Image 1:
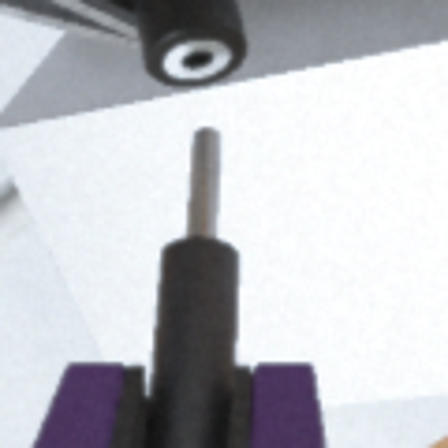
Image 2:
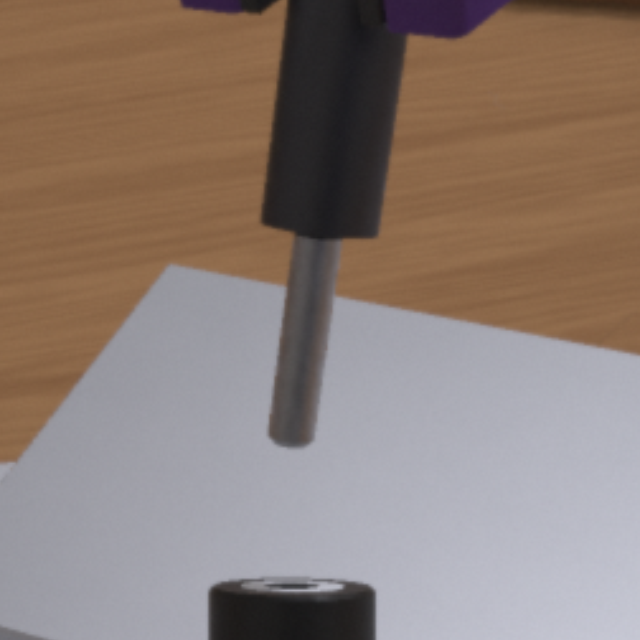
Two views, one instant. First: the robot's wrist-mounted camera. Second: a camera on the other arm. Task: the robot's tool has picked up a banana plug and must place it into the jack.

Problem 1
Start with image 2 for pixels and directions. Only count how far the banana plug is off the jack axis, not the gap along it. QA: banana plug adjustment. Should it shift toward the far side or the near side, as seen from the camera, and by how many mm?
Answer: Far side, 2 mm

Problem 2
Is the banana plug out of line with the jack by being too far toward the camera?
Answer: Yes

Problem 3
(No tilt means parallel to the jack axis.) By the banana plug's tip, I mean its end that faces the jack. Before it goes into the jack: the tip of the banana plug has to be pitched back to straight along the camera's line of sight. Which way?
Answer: Toward the lens

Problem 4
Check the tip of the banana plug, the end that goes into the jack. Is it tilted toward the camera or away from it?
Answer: Away from it

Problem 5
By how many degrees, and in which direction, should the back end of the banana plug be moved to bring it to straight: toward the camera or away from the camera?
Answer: 12.5°, away from the camera

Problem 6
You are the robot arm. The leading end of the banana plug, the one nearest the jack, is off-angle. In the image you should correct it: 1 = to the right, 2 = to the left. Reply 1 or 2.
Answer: 1

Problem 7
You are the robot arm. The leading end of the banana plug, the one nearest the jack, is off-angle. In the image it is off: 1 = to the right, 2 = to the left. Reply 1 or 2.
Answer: 2
